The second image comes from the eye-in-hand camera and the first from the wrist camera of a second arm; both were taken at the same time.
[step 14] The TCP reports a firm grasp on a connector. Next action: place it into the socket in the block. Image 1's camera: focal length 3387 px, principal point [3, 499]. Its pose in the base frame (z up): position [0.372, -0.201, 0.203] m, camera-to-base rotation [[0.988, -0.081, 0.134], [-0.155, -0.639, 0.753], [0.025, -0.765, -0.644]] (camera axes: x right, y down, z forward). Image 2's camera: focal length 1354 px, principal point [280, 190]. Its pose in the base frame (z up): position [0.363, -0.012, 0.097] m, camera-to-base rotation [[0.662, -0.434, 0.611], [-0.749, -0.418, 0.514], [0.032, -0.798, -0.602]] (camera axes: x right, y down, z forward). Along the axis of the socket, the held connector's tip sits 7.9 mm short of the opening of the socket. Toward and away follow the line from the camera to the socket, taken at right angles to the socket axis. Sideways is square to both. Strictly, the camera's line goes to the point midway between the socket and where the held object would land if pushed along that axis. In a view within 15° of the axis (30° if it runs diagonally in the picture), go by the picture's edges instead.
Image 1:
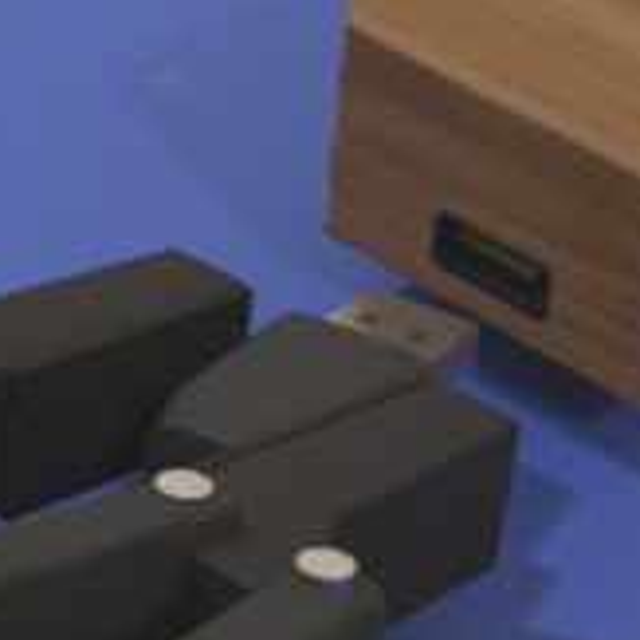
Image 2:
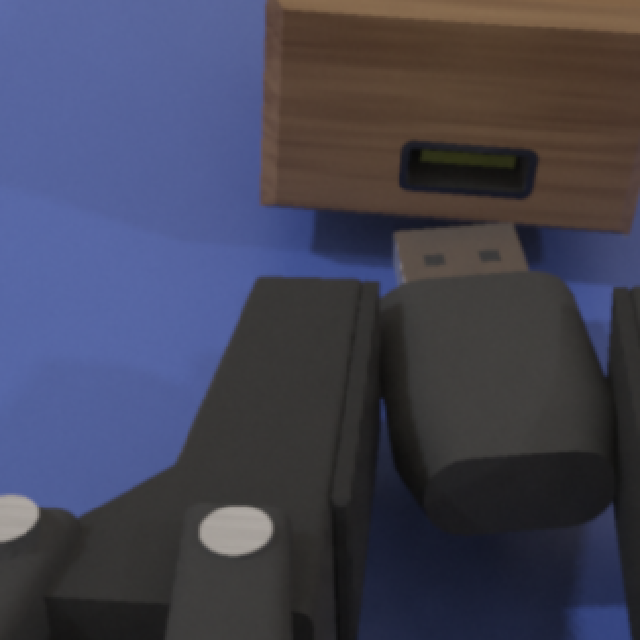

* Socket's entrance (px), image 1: [490, 265]
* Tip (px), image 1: [423, 325]
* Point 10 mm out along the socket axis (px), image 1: [424, 310]
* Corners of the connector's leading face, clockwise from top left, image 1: [370, 284], [481, 323], [477, 365], [367, 326]
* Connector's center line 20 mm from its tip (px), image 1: [308, 413]
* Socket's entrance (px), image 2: [467, 170]
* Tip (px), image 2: [452, 244]
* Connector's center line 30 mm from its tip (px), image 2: [508, 451]
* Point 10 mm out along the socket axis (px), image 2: [470, 230]
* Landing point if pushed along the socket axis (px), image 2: [451, 196]
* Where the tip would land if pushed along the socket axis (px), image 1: [476, 289]
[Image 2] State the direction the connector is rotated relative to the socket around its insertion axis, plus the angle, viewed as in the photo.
counterclockwise, 6°
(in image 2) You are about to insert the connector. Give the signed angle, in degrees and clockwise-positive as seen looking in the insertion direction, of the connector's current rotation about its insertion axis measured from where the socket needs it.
-6°
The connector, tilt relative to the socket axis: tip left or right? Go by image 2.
Left
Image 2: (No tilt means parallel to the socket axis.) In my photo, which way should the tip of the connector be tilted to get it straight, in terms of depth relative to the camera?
Toward the camera
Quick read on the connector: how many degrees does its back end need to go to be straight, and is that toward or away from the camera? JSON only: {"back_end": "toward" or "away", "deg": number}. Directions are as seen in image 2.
{"back_end": "away", "deg": 4}
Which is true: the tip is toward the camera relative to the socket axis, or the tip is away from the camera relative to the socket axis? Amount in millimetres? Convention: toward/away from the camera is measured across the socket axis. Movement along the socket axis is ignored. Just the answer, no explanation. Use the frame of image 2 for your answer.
Away, 3 mm
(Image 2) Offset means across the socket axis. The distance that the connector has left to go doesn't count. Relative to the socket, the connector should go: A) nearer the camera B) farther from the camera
A
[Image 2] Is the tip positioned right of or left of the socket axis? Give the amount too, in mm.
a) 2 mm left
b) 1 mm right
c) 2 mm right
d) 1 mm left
a
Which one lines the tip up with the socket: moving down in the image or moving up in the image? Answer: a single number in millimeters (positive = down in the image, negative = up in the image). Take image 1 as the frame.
-1
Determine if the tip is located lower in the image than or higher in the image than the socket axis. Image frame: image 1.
Lower
